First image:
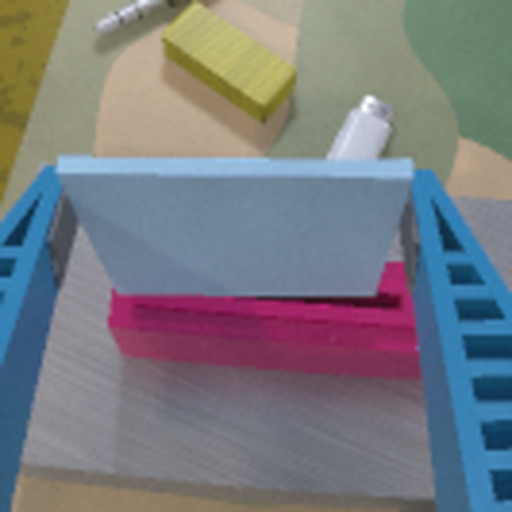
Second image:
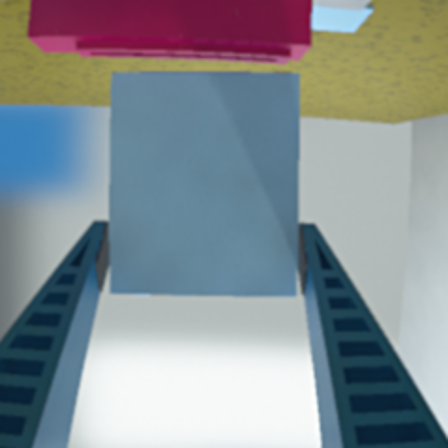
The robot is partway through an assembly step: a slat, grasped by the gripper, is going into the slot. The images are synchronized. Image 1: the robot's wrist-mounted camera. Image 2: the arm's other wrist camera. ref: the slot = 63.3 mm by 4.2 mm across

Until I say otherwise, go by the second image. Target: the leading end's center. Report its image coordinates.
(205, 72)
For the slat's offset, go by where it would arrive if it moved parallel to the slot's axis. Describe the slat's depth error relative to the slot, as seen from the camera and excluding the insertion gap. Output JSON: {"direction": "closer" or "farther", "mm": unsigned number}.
{"direction": "closer", "mm": 1.6}
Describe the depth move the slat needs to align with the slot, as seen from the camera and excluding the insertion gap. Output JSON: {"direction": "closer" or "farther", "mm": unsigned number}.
{"direction": "farther", "mm": 1.6}
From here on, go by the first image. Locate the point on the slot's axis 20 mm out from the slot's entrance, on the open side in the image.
(278, 267)
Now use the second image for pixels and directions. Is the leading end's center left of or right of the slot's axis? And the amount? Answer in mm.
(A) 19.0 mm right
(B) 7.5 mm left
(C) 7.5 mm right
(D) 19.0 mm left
C
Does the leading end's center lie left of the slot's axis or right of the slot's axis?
Right
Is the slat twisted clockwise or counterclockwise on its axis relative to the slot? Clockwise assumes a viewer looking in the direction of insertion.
Counterclockwise
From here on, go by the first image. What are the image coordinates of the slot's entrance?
(275, 292)
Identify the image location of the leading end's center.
(245, 289)
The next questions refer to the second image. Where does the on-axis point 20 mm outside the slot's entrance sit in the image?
(180, 114)
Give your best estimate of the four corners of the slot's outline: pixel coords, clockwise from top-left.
(89, 52), (277, 59), (275, 61), (91, 55)
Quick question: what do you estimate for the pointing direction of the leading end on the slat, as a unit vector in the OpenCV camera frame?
[0.01, -1.00, -0.05]
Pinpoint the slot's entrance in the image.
(183, 55)
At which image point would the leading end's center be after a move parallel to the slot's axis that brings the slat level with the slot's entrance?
(205, 55)
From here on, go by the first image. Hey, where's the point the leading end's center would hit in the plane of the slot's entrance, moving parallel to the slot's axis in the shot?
(245, 296)
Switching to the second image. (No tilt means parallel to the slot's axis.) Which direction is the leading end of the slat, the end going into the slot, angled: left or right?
left
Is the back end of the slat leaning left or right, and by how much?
Right, 2°
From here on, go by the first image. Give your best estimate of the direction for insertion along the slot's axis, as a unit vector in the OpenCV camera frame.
[-0.02, 0.42, 0.91]
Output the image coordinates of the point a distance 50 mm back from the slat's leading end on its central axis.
(238, 216)
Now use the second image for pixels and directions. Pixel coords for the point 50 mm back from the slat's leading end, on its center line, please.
(203, 222)
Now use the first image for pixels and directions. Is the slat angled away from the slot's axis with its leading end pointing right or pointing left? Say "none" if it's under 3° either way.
none
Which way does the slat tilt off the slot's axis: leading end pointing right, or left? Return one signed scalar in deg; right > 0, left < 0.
2
